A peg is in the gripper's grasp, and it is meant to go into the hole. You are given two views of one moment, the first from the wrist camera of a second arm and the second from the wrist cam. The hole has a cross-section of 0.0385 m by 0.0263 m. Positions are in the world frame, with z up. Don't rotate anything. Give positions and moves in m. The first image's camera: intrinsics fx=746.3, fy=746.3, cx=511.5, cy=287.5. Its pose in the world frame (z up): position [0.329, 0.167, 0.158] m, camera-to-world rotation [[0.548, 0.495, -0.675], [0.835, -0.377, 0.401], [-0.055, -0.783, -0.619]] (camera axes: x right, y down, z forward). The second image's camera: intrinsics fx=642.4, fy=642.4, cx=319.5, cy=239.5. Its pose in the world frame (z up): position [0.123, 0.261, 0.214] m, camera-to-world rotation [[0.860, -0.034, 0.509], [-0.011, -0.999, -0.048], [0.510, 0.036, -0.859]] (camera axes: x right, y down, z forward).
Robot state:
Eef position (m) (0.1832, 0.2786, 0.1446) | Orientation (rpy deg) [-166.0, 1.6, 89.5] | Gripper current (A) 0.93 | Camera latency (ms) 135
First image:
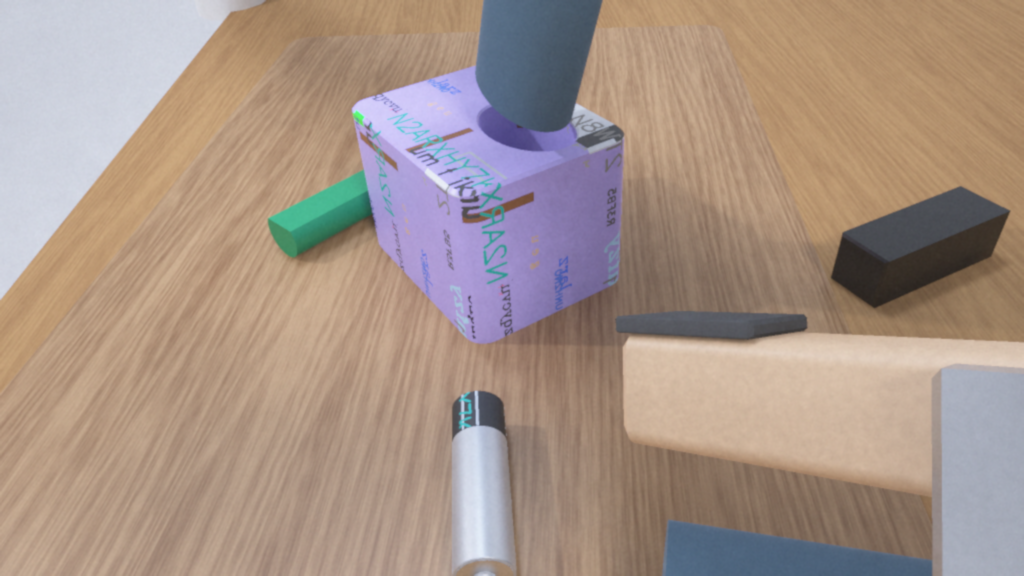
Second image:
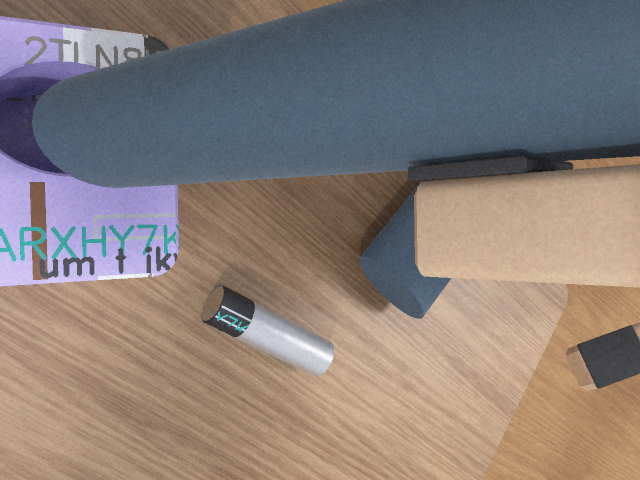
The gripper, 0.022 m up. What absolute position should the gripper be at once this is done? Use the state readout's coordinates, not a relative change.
(0.1832, 0.2786, 0.1666)
